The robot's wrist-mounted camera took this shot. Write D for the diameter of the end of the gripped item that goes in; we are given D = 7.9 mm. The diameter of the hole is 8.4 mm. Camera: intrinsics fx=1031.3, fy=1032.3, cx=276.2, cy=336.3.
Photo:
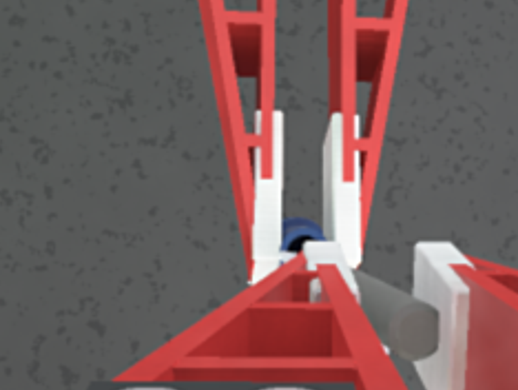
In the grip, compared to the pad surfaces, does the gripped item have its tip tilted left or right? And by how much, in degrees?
12 deg left

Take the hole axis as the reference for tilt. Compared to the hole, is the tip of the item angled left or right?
Left.

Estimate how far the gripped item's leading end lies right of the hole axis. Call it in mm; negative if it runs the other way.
-5.3

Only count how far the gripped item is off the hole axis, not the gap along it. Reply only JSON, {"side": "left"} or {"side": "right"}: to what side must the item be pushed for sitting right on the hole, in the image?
{"side": "right"}

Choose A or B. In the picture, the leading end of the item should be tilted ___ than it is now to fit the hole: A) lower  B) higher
A

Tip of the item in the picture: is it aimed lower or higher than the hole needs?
higher
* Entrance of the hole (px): [304, 253]
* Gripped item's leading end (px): [281, 254]
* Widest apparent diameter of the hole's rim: 38 px
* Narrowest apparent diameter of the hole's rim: 37 px
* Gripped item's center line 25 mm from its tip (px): [308, 269]
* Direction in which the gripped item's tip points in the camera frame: [-0.21, -0.20, 0.96]
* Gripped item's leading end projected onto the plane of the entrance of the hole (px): [281, 254]
